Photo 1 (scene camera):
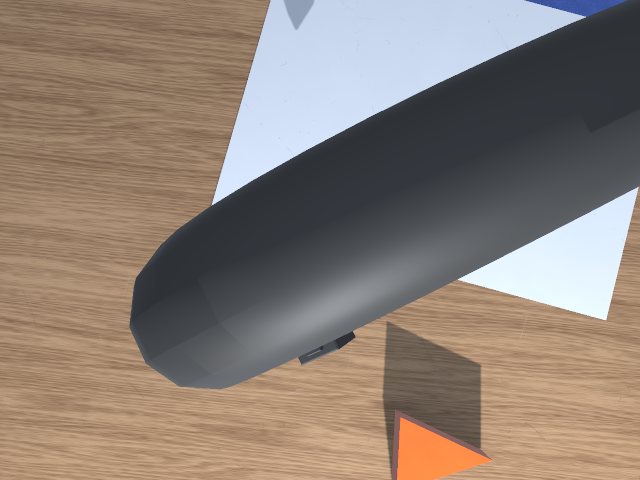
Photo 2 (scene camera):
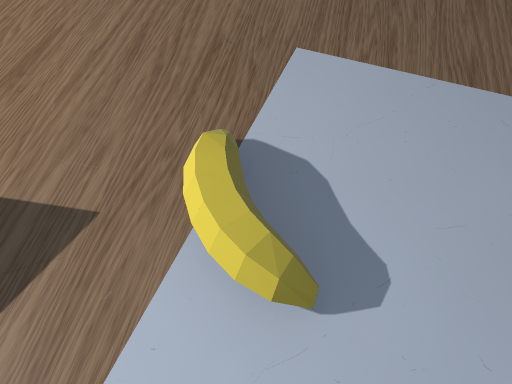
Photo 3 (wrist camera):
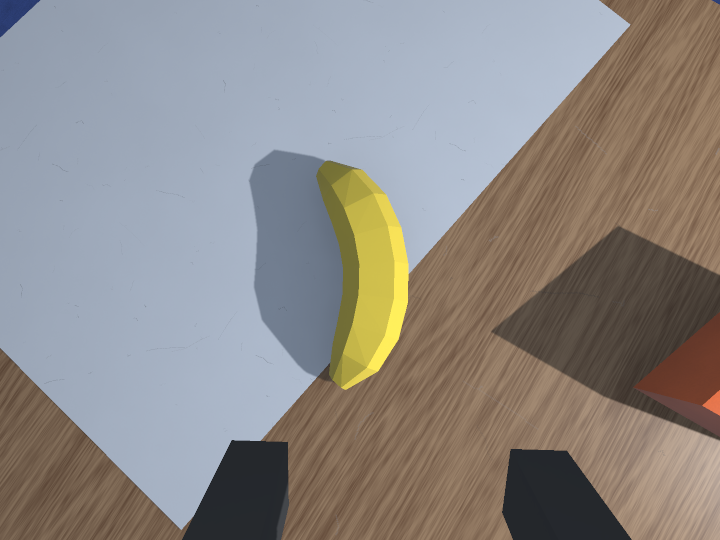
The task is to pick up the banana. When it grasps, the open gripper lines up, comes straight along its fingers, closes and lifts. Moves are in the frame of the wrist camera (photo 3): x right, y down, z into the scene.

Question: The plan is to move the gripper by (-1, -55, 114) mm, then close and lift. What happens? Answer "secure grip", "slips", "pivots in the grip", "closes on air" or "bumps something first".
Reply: secure grip
